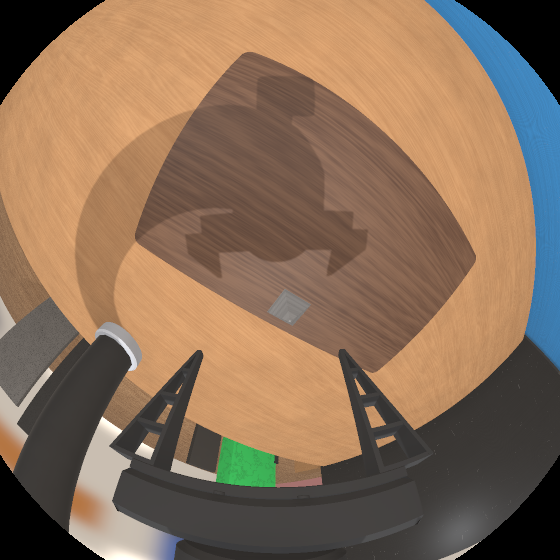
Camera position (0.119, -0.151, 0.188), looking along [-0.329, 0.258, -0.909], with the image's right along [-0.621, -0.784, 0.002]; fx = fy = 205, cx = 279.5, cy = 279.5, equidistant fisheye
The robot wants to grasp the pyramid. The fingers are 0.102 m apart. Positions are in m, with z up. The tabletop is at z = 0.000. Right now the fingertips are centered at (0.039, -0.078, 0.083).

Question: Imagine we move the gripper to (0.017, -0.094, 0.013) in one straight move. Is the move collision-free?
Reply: Yes.
